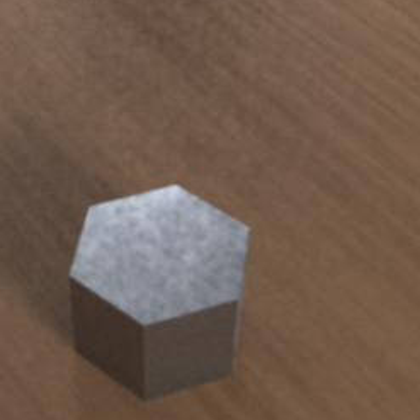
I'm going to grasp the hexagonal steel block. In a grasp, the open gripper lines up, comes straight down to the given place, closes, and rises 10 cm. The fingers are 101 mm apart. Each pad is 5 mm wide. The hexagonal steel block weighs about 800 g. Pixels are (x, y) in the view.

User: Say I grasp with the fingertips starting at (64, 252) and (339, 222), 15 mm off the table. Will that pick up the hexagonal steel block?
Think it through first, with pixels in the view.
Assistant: Way in: clear.
The fingers overlap it by 25 mm from their tips.
They only catch its edge, so the first finger pushes it aside.
Answer: No
